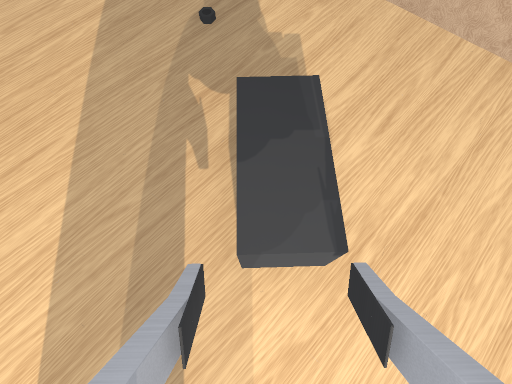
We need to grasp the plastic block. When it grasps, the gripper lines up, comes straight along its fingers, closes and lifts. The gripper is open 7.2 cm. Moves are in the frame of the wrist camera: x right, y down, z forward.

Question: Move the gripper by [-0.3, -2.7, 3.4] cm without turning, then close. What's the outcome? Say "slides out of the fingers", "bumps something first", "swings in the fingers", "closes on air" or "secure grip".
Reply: bumps something first

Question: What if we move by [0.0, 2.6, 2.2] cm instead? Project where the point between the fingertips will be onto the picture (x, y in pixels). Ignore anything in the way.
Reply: [273, 312]

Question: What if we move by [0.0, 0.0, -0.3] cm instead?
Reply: [277, 282]

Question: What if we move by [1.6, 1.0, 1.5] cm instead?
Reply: [302, 287]

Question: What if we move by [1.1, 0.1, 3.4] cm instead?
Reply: [289, 264]

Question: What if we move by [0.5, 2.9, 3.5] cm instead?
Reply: [280, 307]

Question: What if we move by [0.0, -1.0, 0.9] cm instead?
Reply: [275, 255]
